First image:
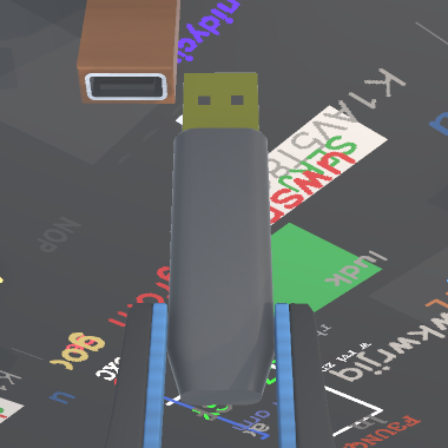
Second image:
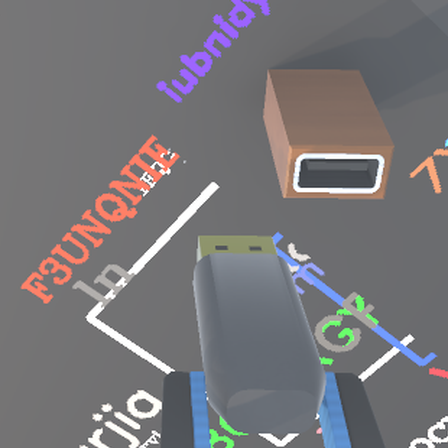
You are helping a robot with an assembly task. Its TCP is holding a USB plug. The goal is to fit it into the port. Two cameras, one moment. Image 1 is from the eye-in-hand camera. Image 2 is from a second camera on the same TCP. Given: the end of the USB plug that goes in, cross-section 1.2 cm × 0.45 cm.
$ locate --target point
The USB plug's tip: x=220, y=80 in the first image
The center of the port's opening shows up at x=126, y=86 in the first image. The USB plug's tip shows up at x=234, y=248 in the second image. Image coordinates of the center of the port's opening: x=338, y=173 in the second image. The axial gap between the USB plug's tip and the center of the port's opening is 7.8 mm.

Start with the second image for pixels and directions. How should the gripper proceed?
Tilt the USB plug's rear end 2.4° left and 8.4° away from the camera, pivoting on its leading end. Shift the USB plug 18.9 mm right and 3.7 mm toward the camera. Then slide it straight in.
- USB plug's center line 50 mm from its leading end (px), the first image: x=221, y=381
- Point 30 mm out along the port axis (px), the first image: x=111, y=224
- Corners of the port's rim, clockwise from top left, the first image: x=89, y=76, x=161, y=76, x=163, y=97, x=91, y=97
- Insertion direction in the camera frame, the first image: [-0.01, -0.70, 0.72]
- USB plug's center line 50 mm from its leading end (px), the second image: x=269, y=402
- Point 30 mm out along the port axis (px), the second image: x=372, y=270
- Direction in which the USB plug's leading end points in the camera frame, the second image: [0.01, -0.52, 0.86]
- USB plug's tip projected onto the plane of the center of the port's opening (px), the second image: x=230, y=224
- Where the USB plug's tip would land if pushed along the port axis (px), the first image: x=221, y=47
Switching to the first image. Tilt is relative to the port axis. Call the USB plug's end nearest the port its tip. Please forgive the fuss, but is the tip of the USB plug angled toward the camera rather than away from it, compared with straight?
Yes
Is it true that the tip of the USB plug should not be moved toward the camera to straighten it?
Yes
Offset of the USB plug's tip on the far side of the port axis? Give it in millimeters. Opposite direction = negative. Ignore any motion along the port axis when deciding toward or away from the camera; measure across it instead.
-10.8
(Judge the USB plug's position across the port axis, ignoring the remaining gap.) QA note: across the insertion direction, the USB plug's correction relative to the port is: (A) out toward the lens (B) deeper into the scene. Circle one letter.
B
